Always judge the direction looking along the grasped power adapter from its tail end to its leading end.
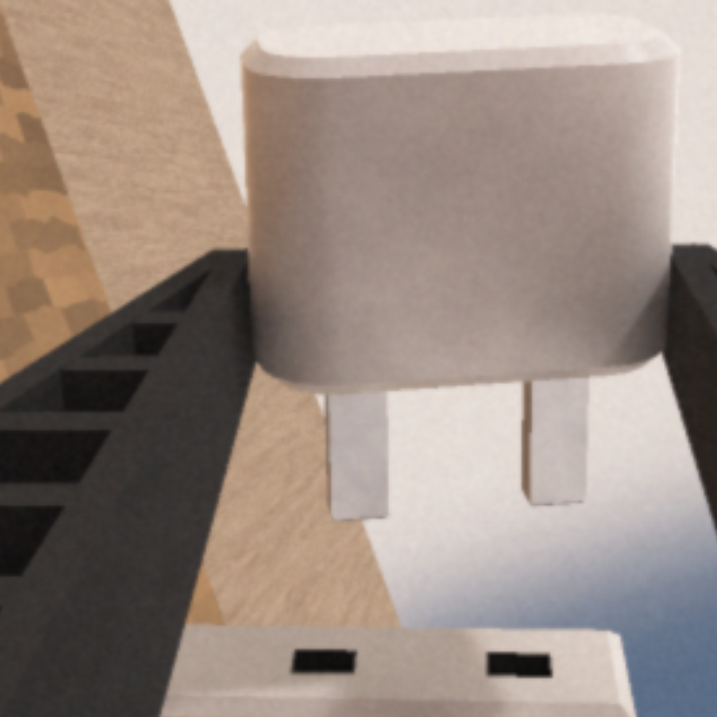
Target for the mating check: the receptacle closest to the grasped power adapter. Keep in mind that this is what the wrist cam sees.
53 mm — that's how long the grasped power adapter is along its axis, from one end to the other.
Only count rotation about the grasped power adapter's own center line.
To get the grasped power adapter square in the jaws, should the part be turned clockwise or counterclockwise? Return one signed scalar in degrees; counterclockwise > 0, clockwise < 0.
-12

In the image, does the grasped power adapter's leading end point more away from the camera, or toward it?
away
